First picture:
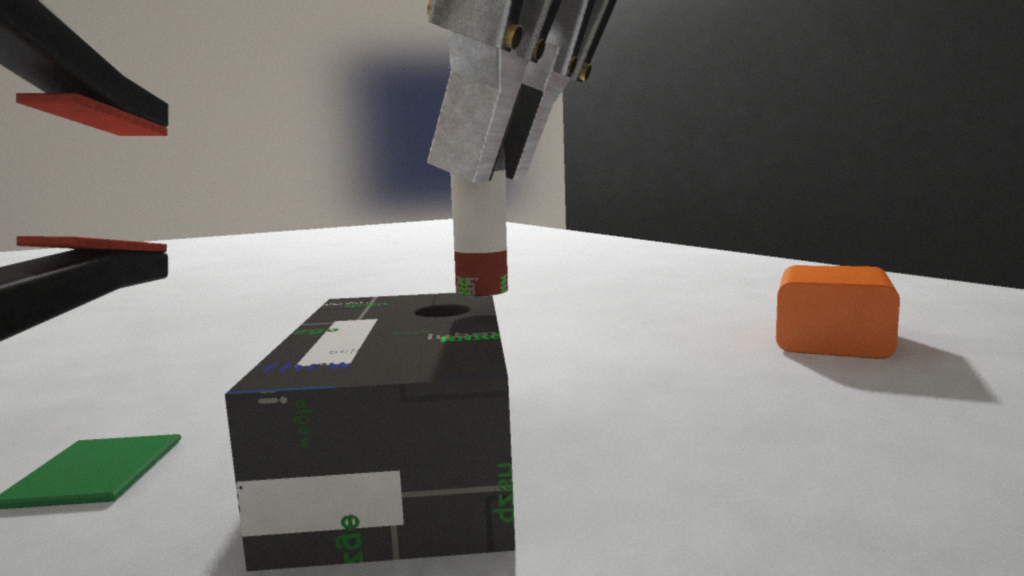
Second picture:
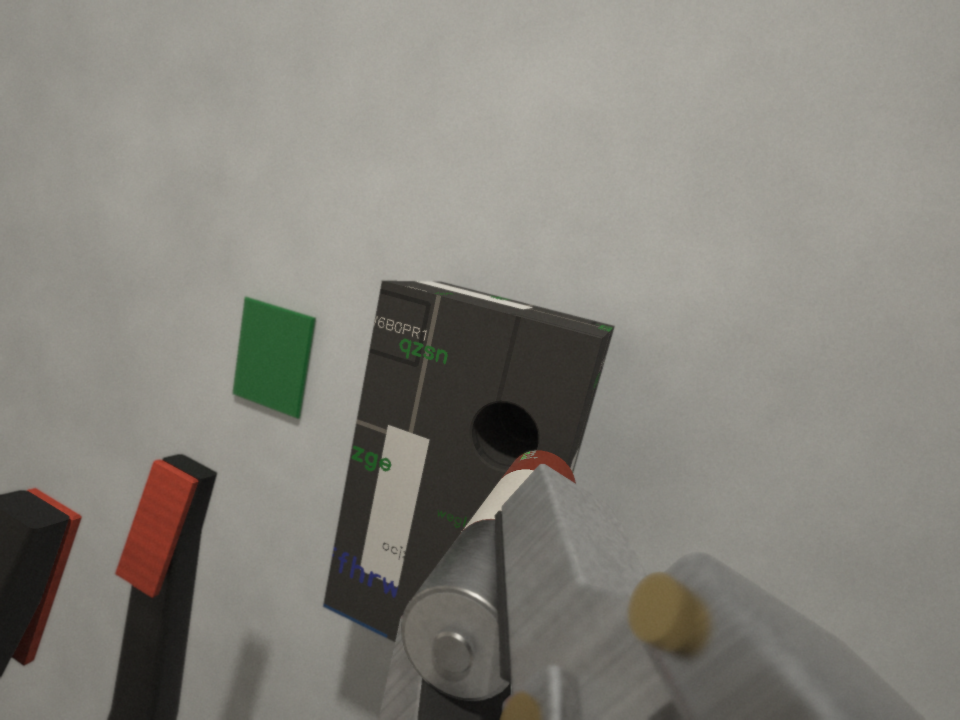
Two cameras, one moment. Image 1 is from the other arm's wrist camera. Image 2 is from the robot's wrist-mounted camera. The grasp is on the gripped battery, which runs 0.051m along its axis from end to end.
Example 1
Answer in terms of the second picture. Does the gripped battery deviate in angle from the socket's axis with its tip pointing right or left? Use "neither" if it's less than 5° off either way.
neither
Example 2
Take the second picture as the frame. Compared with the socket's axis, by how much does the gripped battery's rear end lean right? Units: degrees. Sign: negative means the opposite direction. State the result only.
1
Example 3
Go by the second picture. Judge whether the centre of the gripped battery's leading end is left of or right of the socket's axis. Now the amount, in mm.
10 mm right
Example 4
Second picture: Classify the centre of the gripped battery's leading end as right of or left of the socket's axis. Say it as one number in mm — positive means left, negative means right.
-10
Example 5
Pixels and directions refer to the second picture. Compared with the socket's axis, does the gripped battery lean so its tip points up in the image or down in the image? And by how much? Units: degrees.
1° up
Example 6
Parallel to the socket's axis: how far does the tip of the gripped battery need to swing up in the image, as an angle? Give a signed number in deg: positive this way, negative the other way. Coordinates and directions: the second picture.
-1
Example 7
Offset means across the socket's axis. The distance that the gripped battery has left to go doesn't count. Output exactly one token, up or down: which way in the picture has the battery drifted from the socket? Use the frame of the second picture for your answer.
down
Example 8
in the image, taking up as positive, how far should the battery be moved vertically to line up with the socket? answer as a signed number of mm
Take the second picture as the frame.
+7 mm
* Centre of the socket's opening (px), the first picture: (442, 310)
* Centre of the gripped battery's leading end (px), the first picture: (482, 291)
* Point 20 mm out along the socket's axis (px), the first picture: (438, 239)
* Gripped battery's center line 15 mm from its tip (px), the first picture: (480, 236)
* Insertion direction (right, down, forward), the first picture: [0.04, 0.98, 0.18]
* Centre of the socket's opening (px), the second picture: (504, 436)
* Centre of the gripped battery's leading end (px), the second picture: (541, 483)
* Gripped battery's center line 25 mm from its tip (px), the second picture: (510, 541)
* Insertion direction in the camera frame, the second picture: [0.33, -0.13, 0.94]
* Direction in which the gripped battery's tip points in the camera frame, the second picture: [0.32, -0.14, 0.94]
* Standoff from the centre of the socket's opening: 6 mm
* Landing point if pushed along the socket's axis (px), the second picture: (546, 473)
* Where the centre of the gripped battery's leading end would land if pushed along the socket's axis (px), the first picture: (483, 312)
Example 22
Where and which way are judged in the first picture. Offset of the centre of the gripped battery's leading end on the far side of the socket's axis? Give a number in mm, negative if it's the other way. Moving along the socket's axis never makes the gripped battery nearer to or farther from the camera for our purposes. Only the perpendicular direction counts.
-5
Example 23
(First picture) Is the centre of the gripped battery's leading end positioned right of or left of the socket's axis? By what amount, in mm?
11 mm right
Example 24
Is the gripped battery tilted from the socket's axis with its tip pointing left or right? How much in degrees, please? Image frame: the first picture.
1° left
